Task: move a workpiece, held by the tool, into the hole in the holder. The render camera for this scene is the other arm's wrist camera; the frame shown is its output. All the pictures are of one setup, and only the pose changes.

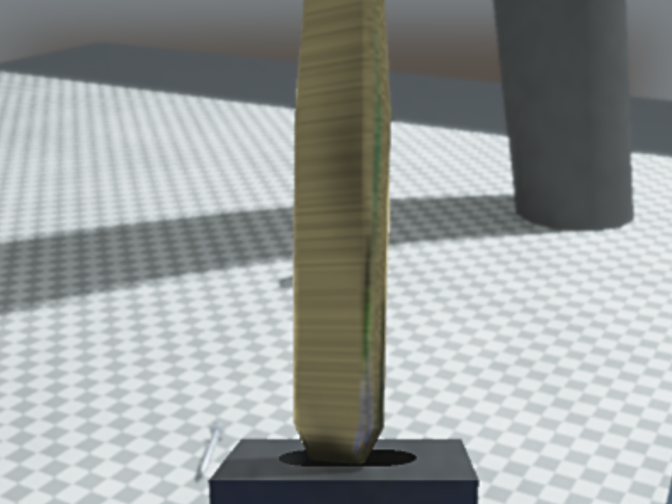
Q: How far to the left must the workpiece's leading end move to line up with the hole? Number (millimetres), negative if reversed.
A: -1.2
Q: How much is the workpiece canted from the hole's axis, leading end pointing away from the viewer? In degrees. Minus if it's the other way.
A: -6
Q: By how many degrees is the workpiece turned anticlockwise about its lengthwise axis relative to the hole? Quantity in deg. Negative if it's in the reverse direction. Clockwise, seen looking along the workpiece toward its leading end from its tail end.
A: -30
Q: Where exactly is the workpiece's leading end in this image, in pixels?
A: [337, 460]
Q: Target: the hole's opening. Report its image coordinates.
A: [347, 457]
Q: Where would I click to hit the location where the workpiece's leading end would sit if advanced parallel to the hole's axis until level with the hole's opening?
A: [337, 463]
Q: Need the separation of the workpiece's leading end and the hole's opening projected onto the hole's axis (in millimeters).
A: 0.4 mm

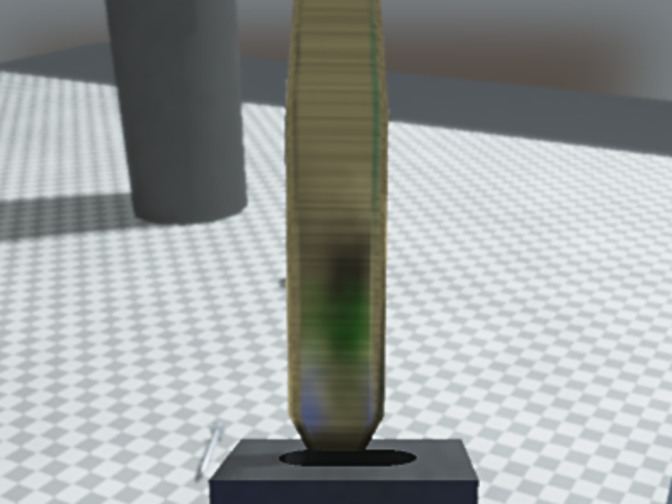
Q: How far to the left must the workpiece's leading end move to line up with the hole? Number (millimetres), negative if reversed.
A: -1.3
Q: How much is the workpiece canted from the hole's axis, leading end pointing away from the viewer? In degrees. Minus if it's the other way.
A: -4
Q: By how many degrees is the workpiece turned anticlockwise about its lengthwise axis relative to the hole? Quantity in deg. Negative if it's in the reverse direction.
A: 0
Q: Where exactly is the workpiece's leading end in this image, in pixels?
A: [336, 449]
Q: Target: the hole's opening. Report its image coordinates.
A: [347, 457]
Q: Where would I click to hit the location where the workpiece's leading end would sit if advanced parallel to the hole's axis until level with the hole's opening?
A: [336, 455]
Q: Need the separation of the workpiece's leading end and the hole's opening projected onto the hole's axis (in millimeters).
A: 0.8 mm

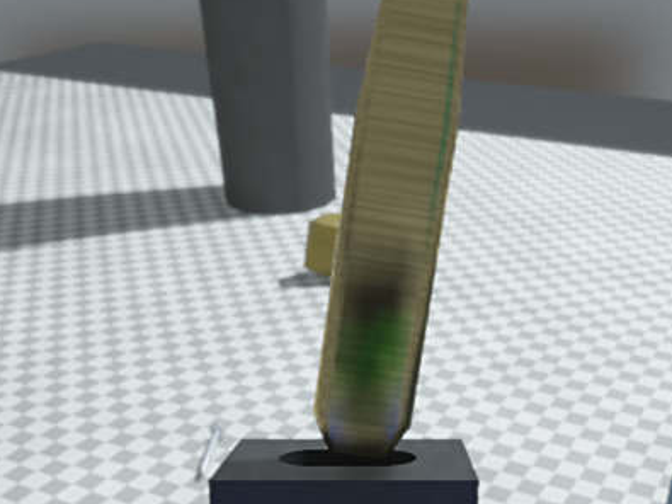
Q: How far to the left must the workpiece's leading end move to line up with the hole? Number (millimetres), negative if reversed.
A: +1.0
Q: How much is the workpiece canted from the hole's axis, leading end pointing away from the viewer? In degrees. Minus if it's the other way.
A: -7
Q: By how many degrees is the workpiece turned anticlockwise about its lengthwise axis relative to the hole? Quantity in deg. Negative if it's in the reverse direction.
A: 0
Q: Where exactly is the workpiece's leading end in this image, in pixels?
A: [356, 453]
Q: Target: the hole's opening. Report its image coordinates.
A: [347, 457]
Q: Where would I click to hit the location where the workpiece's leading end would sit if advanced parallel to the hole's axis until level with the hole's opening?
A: [356, 460]
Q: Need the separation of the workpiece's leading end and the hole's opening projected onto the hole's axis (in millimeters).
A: 0.7 mm

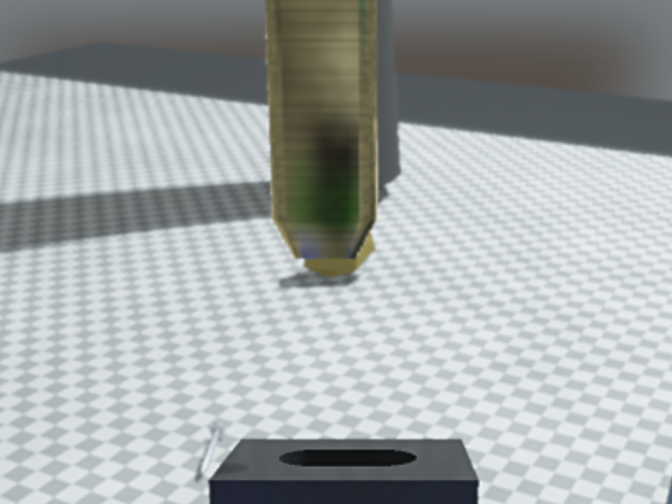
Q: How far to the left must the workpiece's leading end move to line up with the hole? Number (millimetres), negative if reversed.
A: -2.2
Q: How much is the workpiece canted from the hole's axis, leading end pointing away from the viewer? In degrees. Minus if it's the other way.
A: 0
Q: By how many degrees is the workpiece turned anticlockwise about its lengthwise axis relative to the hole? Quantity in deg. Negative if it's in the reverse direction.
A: 0
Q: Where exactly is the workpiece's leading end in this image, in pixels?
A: [325, 258]
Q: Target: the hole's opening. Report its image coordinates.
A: [347, 457]
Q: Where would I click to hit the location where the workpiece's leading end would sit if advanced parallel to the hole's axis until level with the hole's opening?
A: [328, 457]
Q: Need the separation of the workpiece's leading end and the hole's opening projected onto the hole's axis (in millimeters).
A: 22.0 mm

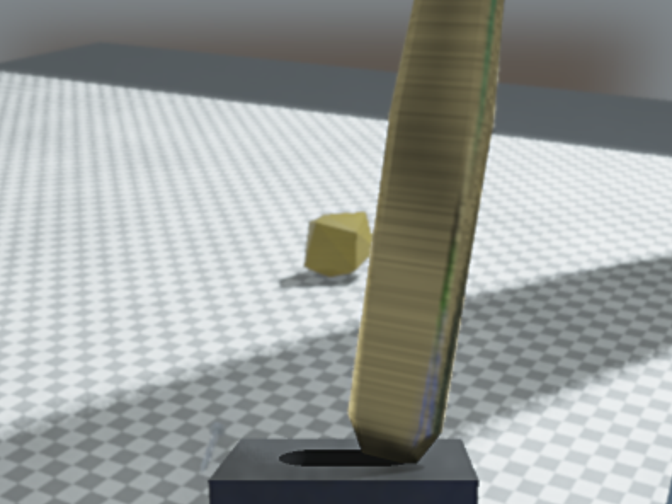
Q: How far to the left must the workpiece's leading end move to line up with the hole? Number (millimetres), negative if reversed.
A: +4.7
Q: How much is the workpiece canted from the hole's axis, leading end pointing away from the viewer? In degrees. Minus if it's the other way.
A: -1
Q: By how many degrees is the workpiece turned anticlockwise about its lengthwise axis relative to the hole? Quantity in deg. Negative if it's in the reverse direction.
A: -25
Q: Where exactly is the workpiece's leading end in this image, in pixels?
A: [389, 457]
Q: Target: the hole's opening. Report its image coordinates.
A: [347, 457]
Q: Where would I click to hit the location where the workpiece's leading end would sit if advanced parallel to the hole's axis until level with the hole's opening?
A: [389, 462]
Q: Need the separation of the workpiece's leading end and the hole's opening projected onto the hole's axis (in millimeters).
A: 0.6 mm

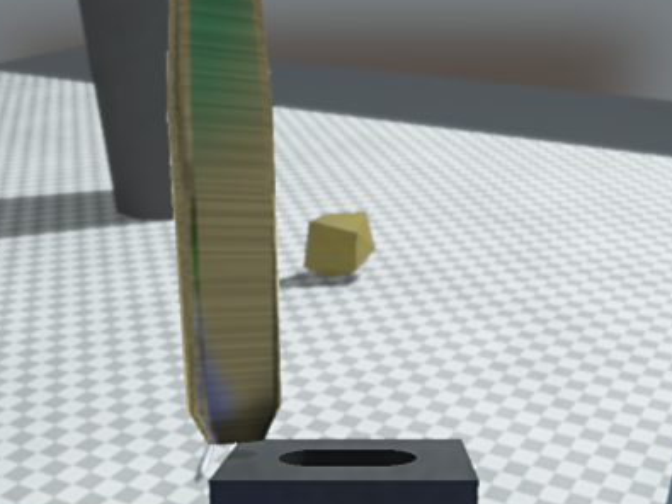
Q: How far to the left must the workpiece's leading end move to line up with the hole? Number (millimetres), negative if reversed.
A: -12.7
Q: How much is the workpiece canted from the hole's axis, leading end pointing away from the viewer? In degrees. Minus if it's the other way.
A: 0
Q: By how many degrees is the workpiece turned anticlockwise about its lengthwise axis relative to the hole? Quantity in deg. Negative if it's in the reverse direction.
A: +28
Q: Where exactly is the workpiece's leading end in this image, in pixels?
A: [236, 441]
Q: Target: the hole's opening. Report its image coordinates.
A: [347, 457]
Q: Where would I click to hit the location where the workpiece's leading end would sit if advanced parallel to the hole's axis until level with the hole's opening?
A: [237, 455]
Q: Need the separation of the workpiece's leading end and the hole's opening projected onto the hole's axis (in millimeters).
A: 1.7 mm

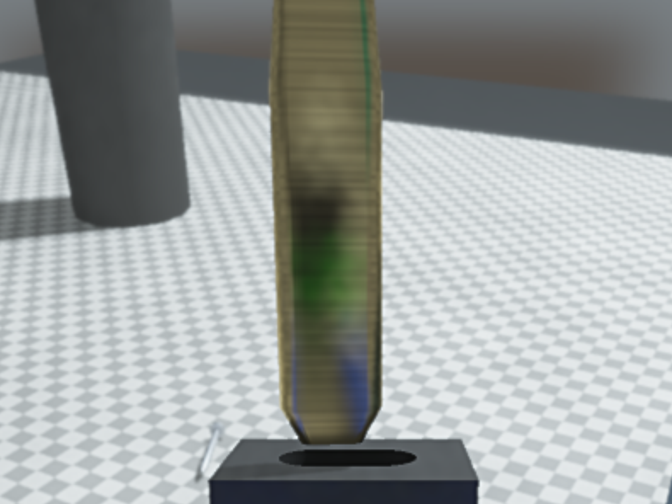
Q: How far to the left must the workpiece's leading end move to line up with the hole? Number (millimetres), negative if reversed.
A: -1.8
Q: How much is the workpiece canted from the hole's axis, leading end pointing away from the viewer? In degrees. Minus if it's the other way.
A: 0
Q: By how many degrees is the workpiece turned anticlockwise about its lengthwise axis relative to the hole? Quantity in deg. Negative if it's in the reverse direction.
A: +6
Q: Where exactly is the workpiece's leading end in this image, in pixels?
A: [331, 442]
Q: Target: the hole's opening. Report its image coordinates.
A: [347, 457]
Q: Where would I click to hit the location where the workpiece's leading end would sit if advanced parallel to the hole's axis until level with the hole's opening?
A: [332, 464]
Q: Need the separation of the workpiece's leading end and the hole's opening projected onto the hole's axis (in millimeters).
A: 2.5 mm

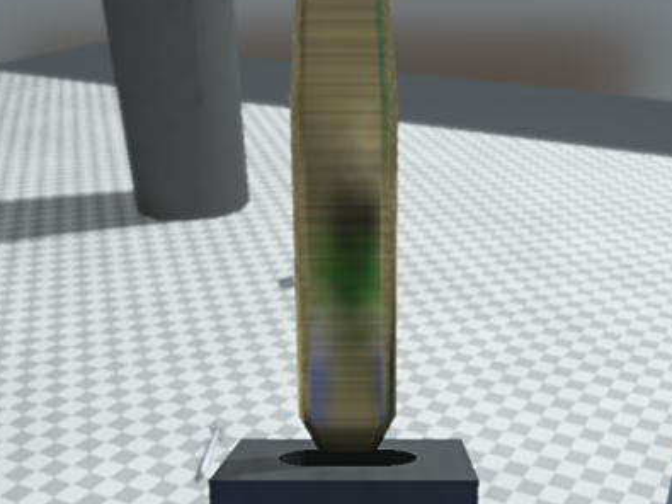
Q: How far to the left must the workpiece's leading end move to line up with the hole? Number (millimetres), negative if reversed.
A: 0.0
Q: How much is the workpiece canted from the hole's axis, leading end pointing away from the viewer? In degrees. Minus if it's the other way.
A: 0
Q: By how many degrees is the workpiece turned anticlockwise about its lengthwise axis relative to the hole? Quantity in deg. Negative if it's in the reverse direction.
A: 0
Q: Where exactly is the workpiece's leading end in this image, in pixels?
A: [347, 449]
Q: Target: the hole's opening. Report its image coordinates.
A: [347, 457]
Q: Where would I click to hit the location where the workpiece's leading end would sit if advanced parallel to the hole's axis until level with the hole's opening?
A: [347, 457]
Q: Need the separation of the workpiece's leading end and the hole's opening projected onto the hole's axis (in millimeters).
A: 0.9 mm
